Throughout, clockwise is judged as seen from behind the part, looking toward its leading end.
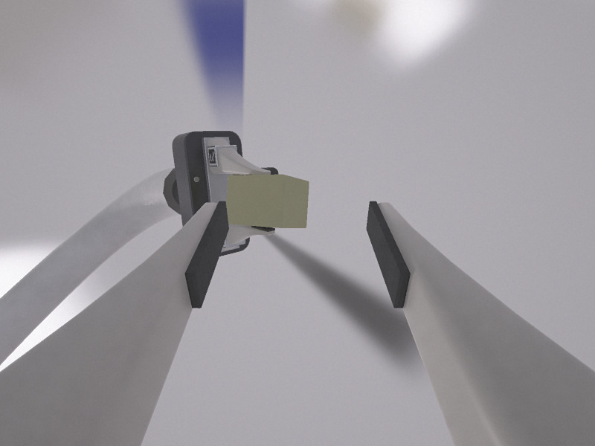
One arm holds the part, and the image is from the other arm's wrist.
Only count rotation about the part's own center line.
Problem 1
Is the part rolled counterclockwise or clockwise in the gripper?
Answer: Counterclockwise
